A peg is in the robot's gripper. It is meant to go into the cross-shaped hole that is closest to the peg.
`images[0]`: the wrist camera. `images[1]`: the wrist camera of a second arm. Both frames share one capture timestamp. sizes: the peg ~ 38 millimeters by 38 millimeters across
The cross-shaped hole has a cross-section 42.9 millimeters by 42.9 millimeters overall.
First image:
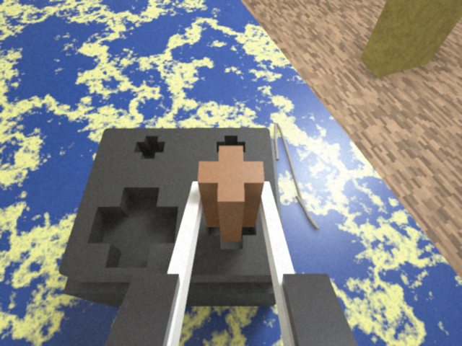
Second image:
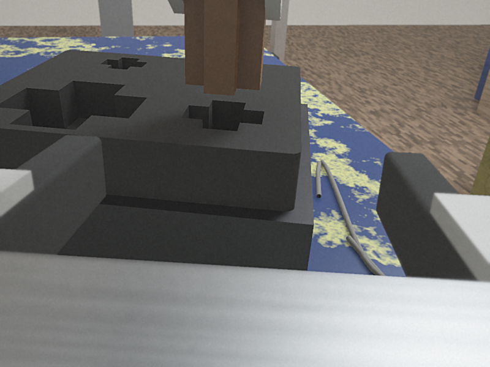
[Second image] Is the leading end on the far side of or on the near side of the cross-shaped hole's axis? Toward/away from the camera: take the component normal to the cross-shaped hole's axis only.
near side
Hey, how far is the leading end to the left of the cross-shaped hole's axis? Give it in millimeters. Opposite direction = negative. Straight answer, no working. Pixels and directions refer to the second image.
0
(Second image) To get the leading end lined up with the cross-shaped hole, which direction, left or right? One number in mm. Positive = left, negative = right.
0
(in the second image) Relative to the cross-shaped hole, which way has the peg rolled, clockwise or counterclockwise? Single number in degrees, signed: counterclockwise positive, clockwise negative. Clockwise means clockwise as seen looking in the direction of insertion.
0
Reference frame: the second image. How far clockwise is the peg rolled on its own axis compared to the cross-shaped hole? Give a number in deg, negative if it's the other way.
0
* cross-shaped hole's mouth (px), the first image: [231, 224]
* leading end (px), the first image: [231, 218]
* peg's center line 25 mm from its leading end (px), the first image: [231, 205]
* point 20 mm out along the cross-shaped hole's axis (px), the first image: [230, 215]
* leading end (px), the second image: [224, 82]
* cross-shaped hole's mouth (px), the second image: [223, 114]
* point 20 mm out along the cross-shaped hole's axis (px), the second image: [224, 78]
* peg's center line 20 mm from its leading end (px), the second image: [225, 43]
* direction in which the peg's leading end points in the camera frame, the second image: [-0.05, 0.87, 0.49]
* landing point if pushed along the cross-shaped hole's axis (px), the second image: [223, 115]
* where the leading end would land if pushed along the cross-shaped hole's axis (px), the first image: [231, 226]
